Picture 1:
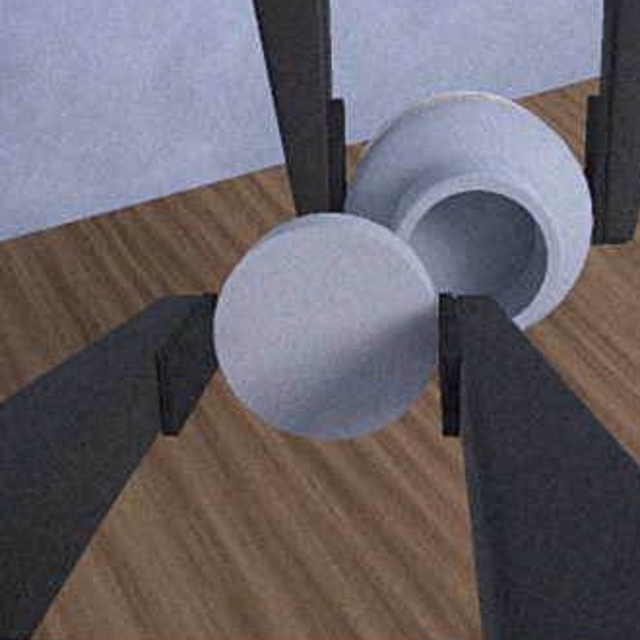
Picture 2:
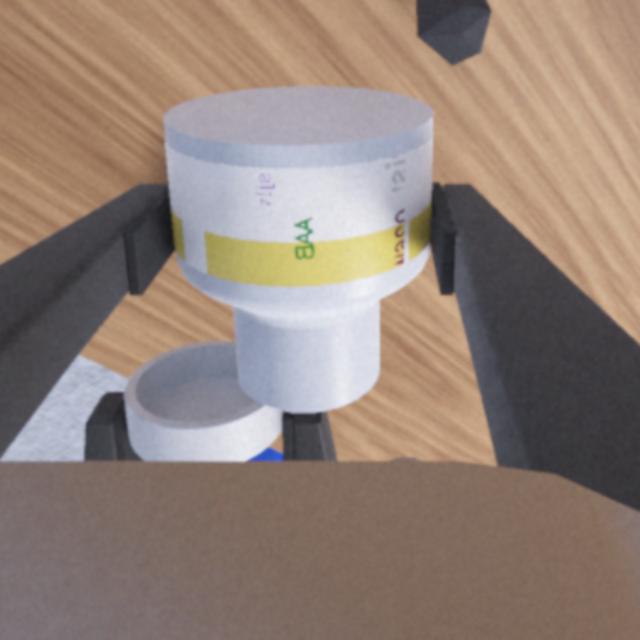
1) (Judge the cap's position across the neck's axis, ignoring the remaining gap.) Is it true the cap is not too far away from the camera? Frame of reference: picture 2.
No

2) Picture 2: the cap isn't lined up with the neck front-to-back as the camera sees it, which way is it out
back, away from the camera

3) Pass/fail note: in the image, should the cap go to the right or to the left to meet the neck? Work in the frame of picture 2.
To the right
